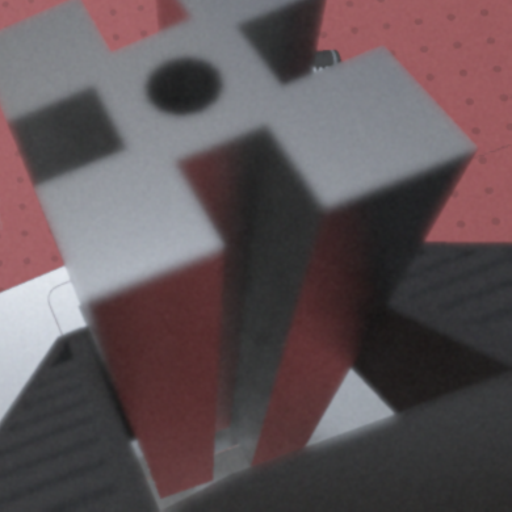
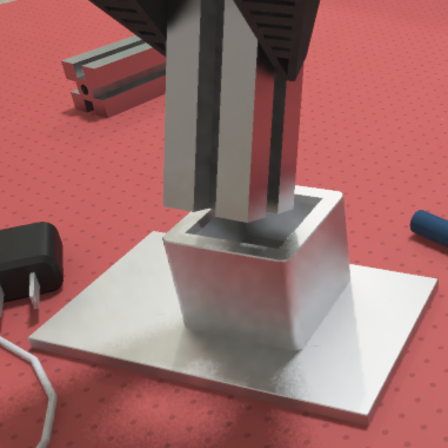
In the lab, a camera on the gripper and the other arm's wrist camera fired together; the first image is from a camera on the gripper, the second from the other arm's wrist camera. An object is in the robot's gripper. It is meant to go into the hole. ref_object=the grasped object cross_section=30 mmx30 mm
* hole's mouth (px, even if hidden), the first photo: (179, 348)
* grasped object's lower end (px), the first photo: (197, 403)
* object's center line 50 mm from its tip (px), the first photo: (194, 321)
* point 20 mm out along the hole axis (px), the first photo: (189, 351)
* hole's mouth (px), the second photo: (256, 214)
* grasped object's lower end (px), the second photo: (230, 207)
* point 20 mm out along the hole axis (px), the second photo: (247, 161)
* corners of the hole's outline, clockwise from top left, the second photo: (193, 230), (239, 188), (316, 199), (276, 244)
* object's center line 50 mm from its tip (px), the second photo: (238, 47)
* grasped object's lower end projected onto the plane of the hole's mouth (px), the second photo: (235, 230)
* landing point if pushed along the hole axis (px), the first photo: (192, 399)
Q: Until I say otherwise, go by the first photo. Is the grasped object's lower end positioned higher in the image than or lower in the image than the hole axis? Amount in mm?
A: lower, 11 mm
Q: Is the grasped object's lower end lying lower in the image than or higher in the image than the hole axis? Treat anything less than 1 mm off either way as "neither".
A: lower
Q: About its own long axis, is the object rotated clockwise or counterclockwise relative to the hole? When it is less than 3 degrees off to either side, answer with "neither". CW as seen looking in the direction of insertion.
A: neither
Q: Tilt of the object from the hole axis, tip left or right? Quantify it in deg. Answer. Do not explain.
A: right, 5.9 degrees
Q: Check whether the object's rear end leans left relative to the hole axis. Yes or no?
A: yes
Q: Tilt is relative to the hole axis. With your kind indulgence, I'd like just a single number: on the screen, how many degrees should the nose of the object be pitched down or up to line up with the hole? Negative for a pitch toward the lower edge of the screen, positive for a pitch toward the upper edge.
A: +19.7°
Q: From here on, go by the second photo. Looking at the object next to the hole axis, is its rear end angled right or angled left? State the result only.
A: right
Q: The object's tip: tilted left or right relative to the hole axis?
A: left
